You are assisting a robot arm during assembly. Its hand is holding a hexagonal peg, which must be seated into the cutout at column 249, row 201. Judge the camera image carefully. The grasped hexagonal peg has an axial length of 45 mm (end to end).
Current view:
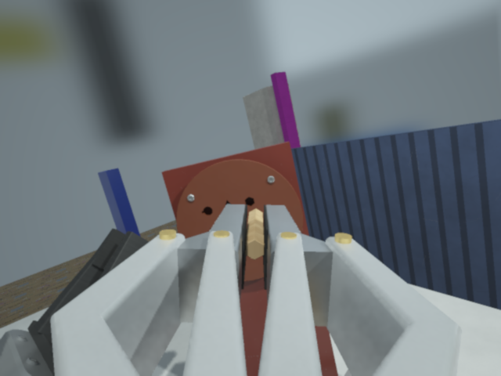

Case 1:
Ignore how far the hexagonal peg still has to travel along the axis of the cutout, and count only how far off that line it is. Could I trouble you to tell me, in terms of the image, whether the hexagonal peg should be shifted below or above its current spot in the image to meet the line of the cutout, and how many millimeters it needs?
Below, 10.8 mm

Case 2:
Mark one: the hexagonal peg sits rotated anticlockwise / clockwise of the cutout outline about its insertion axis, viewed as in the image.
clockwise

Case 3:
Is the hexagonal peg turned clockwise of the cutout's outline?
Yes.

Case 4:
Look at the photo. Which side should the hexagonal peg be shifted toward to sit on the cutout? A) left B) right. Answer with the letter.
A
